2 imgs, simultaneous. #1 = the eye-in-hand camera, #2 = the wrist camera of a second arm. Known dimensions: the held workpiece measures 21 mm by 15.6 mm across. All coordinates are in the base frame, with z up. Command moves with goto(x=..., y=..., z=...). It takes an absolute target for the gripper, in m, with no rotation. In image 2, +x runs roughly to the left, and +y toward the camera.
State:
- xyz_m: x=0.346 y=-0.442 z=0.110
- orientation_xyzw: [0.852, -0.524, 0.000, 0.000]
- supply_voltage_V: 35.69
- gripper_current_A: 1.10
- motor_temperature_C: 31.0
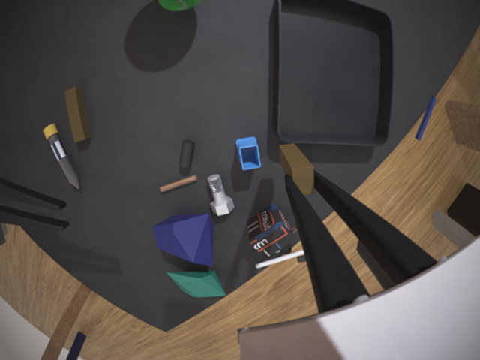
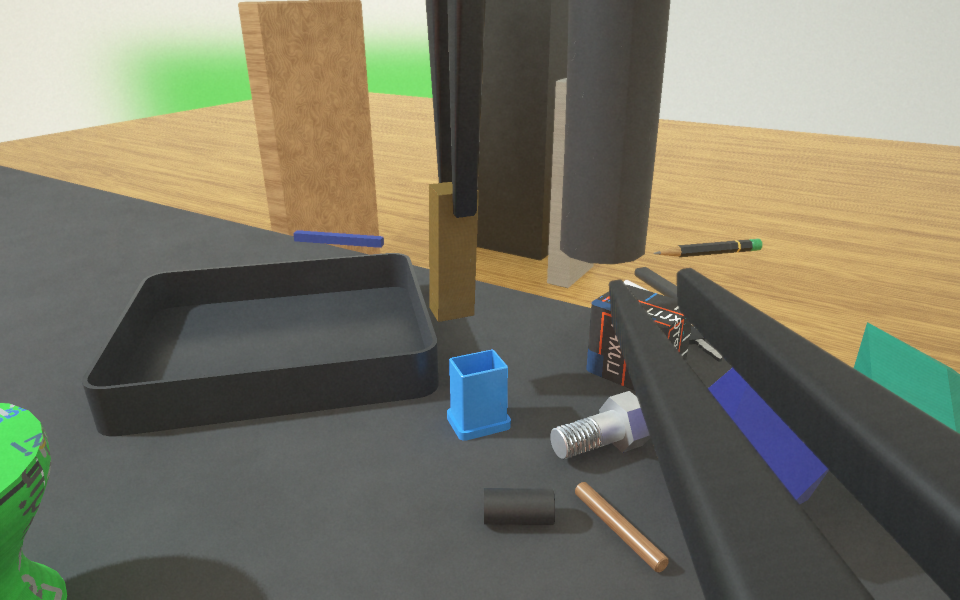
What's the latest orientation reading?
[0.852, -0.524, 0.000, 0.000]
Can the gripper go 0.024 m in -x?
goto(x=0.322, y=-0.442, z=0.110)
